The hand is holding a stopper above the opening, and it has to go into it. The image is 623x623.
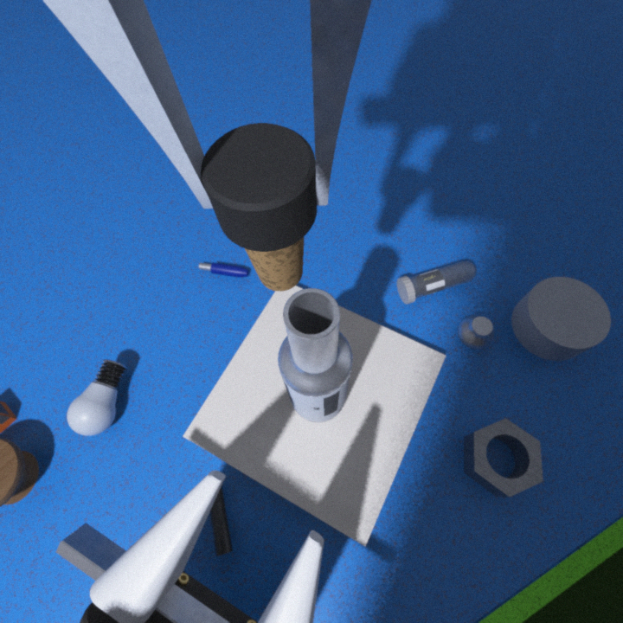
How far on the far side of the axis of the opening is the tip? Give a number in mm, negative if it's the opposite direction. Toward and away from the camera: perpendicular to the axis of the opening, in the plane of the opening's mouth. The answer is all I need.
1

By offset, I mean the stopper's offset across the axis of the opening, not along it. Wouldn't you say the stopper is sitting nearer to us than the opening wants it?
No

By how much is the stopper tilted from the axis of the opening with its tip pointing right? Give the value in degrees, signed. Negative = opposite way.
0
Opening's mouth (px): (311, 312)
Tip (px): (280, 271)
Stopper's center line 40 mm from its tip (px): (260, 174)
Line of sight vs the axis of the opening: 24°
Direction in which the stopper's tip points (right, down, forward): [0.04, 0.41, 0.91]
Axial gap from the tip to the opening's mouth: 30 mm
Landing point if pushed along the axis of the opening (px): (289, 313)
